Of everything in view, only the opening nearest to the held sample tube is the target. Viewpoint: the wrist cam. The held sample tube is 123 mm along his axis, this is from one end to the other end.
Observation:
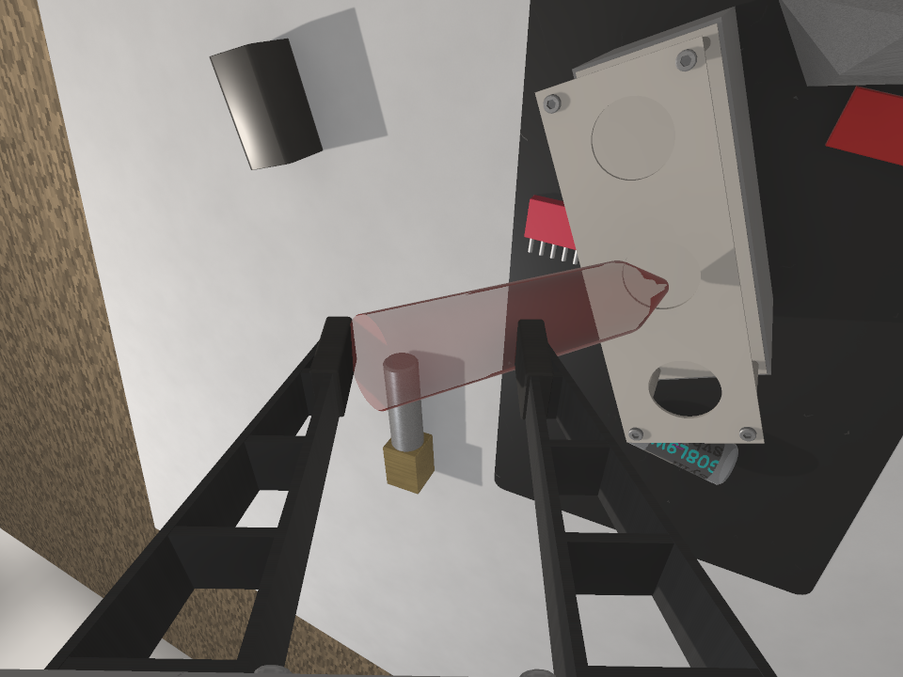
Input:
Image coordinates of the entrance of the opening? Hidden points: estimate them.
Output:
(660, 276)

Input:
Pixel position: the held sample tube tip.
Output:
(661, 286)

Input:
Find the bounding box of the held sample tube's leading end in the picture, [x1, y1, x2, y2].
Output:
[653, 278, 668, 295]

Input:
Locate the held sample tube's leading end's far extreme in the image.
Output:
(658, 294)

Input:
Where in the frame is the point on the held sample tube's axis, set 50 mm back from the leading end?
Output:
(566, 311)

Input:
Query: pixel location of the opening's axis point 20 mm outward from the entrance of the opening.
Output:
(651, 297)

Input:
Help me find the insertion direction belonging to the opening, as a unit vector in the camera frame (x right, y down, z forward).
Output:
[0.43, -0.49, 0.76]

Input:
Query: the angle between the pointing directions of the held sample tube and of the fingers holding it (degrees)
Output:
55.8 degrees

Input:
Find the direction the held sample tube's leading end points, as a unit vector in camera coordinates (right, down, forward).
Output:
[0.82, -0.22, 0.53]

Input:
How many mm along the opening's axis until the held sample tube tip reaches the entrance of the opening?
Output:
9 mm

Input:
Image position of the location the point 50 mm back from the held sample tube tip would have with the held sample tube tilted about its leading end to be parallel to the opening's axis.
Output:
(636, 352)

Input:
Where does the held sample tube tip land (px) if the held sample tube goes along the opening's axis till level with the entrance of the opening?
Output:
(665, 277)

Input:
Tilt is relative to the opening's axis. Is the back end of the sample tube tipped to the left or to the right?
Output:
left

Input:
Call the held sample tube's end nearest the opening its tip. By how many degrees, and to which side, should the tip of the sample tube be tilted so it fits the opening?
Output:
30.5° to the left

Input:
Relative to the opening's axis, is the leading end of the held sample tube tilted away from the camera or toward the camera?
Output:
away

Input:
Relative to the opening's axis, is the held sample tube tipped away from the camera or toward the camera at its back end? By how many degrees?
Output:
toward, 2.3 degrees
